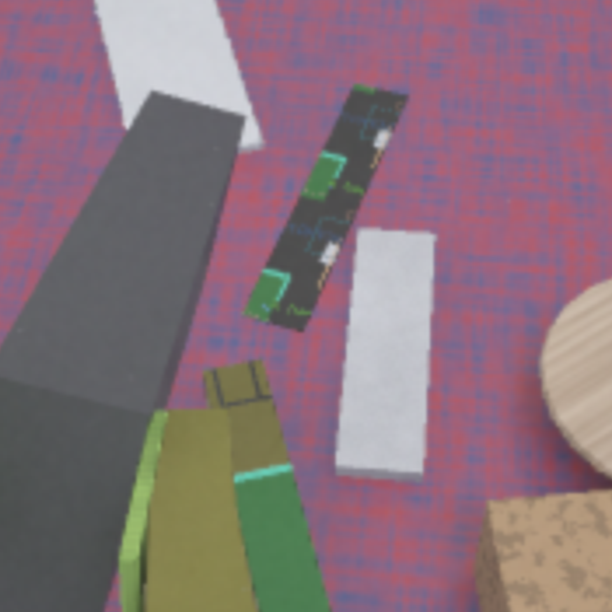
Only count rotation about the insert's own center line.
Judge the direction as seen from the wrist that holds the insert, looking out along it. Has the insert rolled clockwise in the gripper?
yes
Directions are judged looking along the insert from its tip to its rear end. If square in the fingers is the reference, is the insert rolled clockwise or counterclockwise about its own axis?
counterclockwise
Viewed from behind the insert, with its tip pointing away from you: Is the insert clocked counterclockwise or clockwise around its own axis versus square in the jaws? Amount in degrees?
clockwise, 15 degrees
